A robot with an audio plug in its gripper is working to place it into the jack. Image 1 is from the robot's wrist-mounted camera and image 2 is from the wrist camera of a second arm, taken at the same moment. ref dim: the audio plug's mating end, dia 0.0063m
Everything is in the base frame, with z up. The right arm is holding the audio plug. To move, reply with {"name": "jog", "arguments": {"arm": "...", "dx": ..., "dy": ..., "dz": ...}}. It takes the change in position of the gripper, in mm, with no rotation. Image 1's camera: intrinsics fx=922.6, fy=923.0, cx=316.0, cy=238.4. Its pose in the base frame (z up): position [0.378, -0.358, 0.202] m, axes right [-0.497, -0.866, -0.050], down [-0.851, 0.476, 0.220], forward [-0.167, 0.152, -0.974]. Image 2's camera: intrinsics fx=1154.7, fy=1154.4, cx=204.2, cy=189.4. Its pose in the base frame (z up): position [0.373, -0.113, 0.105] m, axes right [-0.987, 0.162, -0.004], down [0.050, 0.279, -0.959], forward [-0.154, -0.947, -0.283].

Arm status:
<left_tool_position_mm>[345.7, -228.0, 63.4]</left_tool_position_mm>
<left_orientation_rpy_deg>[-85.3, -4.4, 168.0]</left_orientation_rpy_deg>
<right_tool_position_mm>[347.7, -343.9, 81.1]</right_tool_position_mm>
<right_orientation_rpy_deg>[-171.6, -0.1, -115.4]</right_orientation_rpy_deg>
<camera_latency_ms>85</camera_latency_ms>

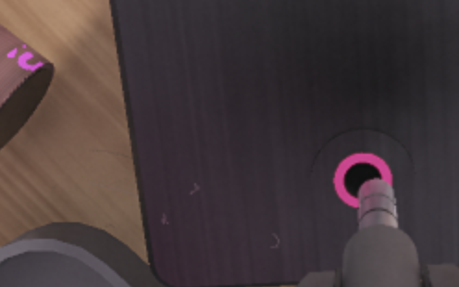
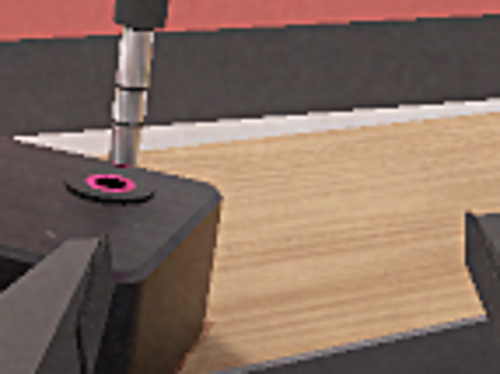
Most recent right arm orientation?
[-171.6, -0.1, -115.4]
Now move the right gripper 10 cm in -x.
{"name": "jog", "arguments": {"arm": "right", "dx": -100.0, "dy": 0.0, "dz": 0.0}}
